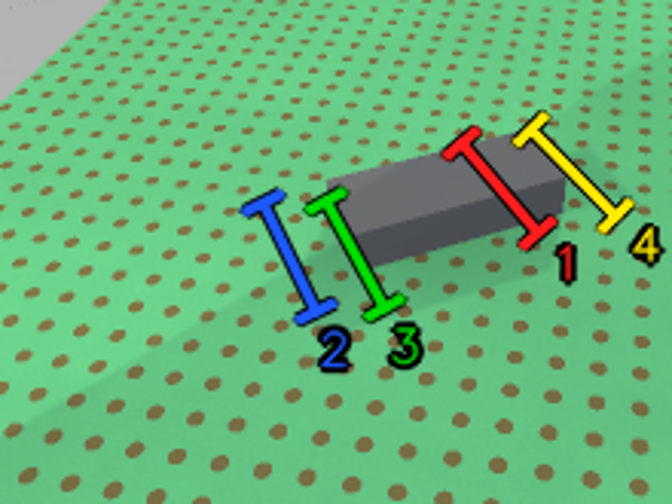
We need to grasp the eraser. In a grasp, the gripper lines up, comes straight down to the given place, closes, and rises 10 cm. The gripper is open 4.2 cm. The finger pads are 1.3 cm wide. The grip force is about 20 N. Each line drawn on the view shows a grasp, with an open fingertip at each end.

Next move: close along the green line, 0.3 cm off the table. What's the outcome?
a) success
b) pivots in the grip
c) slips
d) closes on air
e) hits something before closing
a
